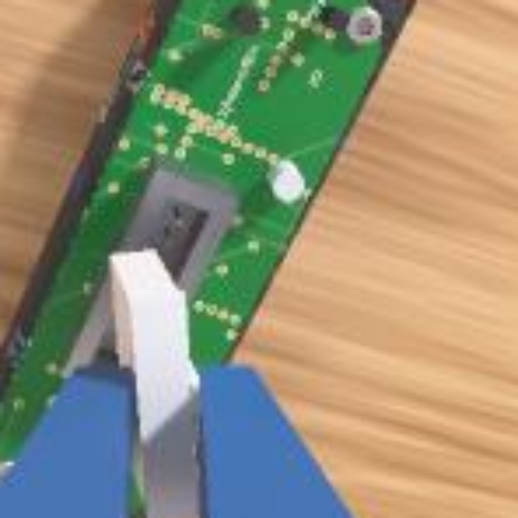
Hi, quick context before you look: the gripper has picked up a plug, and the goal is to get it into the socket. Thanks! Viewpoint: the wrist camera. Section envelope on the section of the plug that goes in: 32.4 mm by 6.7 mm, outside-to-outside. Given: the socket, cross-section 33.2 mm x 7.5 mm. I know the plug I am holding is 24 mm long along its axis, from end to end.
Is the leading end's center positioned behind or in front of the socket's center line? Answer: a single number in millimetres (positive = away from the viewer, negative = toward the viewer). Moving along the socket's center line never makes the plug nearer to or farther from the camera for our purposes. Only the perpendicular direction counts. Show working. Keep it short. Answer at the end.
Leading end at (139, 352), socket at (147, 292)
Gap along the axis ≈ 15.9 mm
Pushed straight in, it lands at (136, 310)
Its miss has a component of 17.7 px away from the viewer
Scale that way ≈ 5.53 px/mm
Offset = 17.7 / 5.53 = 3.2 mm
Answer: 3.2

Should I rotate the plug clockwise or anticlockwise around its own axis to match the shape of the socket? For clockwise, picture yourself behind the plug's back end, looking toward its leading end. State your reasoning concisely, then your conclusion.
Across its leading end, its midline runs from (118, 355) to (161, 350)
Matched to the socket, that would run from (119, 345) to (159, 359)
So it's rolled about 28° anticlockwise
Answer: clockwise

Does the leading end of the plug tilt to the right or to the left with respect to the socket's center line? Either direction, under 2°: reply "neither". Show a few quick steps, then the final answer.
Leading end at (139, 352)
20 mm back along its center line: (161, 407)
If it were straight, that would be at (144, 417)
The difference has a component of 18.1 px to the right
At about 7.34 px/mm, that's 18.1 / 7.34 = 2.5 mm
Its back end leans asin(2.5 / 20) = 7° that way, so its leading end points to the left
Answer: left

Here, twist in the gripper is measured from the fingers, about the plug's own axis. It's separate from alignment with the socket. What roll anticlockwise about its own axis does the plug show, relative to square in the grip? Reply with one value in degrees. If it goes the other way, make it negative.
4
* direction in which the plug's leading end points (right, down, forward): [-0.17, -0.39, 0.90]
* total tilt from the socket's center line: 8°
